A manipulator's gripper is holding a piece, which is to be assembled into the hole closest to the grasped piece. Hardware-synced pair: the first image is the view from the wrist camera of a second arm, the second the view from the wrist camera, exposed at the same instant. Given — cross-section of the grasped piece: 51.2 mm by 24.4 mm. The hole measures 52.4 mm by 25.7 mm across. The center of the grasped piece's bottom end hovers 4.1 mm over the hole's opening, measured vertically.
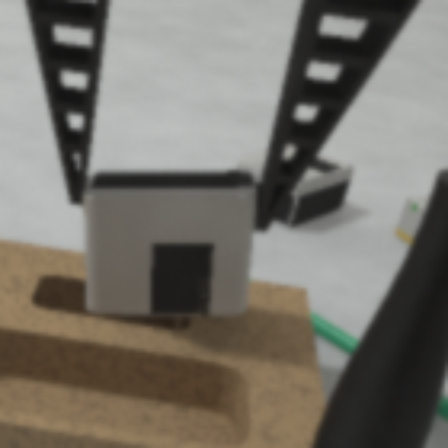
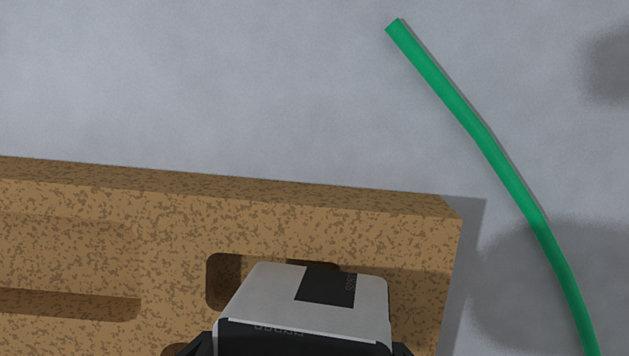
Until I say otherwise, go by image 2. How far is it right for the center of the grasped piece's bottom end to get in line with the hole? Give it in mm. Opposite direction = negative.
-17.4

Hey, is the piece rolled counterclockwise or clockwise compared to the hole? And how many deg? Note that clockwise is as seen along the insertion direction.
counterclockwise, 2 degrees

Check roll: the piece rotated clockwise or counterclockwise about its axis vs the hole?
counterclockwise

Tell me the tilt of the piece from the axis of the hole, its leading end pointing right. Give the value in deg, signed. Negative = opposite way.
9
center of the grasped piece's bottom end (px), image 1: (166, 298)
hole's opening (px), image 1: (112, 301)
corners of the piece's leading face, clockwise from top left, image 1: (93, 283), (242, 284), (245, 315), (87, 314)
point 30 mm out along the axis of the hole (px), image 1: (126, 214)
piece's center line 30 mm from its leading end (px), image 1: (168, 209)
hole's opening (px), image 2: (273, 287)
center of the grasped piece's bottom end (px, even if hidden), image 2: (318, 297)
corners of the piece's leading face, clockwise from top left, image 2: (254, 260), (388, 278), (381, 334), (253, 314)
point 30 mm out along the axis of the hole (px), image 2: (262, 339)
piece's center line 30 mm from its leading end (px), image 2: (302, 349)
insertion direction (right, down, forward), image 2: [0.01, -0.26, 0.96]
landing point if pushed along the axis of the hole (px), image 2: (318, 291)
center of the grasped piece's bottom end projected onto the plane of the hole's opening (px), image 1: (164, 310)
